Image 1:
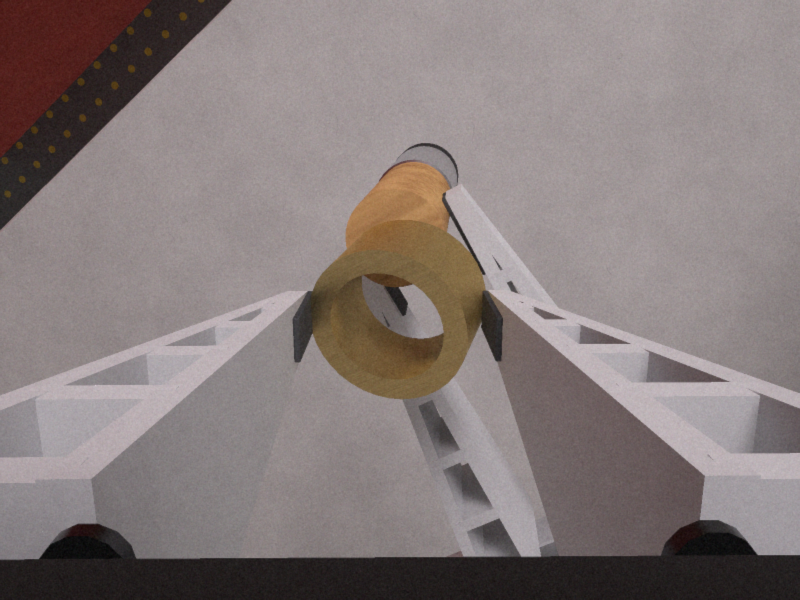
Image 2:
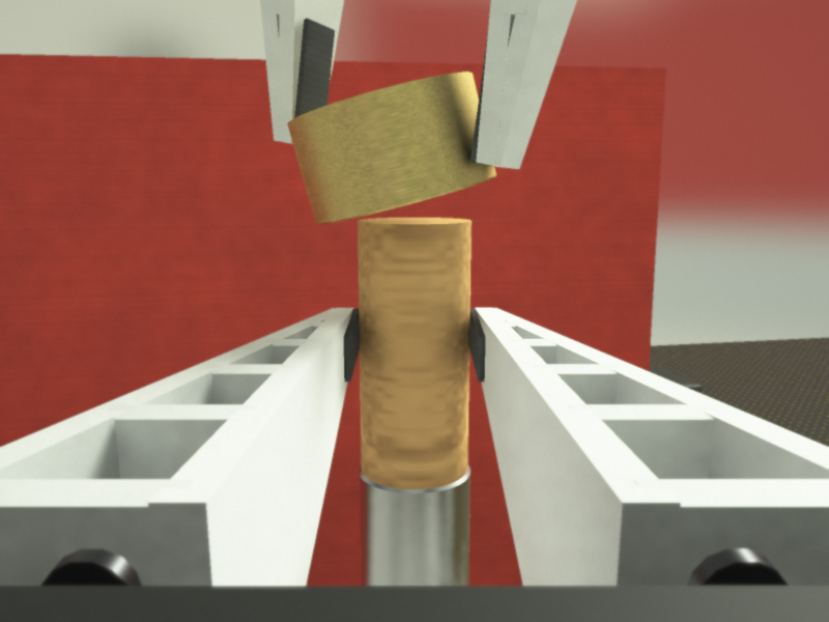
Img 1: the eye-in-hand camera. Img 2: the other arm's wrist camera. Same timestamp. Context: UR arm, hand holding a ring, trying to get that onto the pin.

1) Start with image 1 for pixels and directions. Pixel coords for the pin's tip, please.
[394, 239]
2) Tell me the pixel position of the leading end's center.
[412, 290]
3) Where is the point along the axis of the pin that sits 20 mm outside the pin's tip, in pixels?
[383, 261]
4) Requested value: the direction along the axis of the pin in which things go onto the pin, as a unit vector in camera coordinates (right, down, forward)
[0.10, -0.31, 0.95]
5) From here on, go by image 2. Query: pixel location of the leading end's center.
[406, 200]
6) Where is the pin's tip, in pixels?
[414, 220]
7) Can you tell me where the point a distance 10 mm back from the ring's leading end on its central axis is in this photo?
[391, 145]
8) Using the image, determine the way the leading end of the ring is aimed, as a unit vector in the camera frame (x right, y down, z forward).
[0.26, 0.95, 0.20]
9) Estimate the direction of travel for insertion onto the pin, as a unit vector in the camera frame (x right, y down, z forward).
[0.00, 0.98, 0.18]
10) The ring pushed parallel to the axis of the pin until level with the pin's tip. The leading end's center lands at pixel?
[406, 224]
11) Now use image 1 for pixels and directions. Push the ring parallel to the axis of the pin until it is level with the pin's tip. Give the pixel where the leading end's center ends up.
[413, 285]
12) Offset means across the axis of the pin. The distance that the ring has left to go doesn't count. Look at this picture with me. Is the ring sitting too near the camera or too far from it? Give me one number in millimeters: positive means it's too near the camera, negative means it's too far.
-8.5 mm
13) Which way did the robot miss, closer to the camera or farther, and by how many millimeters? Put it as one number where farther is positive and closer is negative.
+8.5 mm
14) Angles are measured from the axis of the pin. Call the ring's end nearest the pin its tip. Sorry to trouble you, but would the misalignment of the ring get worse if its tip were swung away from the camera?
No
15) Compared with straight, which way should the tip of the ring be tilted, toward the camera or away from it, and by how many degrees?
Away from the camera, 12°
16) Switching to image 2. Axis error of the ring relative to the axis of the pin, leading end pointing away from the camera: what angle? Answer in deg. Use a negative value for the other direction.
1
